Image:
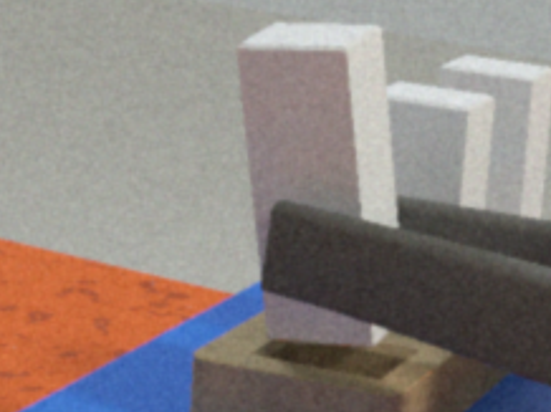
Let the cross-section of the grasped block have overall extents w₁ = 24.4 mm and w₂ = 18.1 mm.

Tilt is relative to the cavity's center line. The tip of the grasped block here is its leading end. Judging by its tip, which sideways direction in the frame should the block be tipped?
Left
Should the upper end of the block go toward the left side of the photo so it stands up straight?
No
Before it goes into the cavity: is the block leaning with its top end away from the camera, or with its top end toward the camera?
toward
